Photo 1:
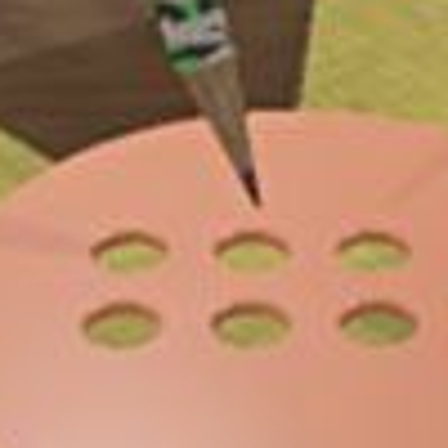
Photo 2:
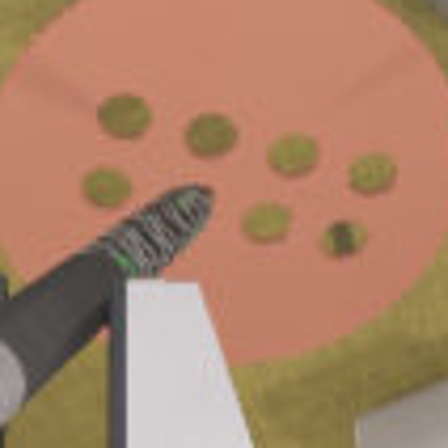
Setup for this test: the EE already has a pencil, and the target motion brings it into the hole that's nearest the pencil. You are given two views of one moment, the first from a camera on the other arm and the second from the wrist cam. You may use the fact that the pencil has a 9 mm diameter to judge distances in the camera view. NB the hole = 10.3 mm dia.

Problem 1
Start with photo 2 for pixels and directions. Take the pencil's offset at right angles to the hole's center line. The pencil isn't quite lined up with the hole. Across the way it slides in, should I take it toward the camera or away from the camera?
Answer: toward

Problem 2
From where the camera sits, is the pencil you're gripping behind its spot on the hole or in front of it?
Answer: Behind

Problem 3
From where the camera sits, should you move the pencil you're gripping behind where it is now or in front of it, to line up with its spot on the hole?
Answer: In front

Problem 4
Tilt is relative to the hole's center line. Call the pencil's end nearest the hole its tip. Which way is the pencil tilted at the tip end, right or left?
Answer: Right

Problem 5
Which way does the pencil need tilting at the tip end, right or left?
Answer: Left

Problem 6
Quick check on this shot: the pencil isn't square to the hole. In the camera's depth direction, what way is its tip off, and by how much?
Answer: Away from the camera, 26°

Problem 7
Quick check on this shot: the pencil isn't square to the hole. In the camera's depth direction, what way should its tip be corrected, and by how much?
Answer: Toward the camera, 26°
